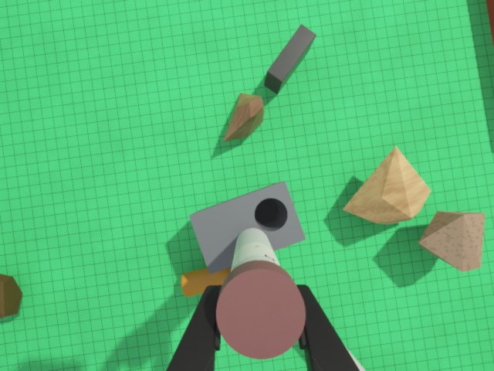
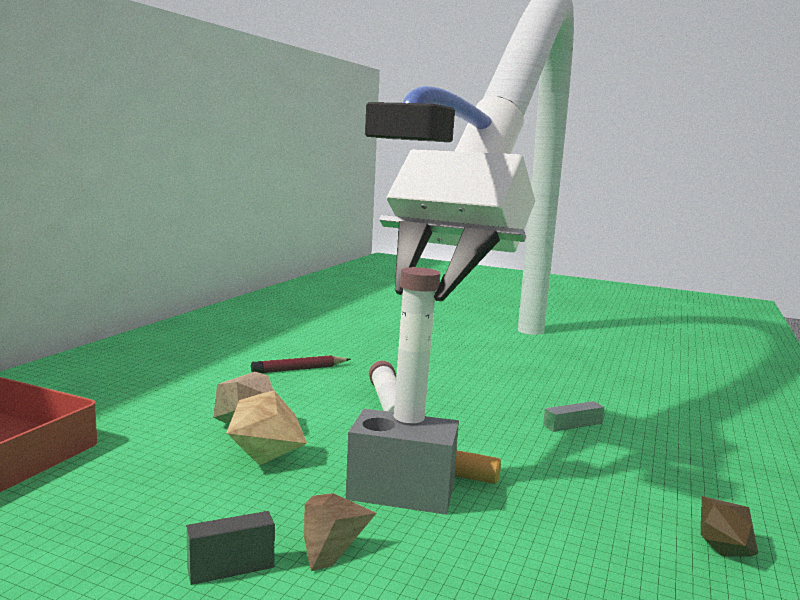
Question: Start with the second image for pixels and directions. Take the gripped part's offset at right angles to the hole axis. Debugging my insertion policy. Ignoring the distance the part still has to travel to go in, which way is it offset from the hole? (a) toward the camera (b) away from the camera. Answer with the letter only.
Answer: b

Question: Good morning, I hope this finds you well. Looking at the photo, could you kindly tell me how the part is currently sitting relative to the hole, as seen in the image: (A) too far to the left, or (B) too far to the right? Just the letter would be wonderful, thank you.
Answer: B
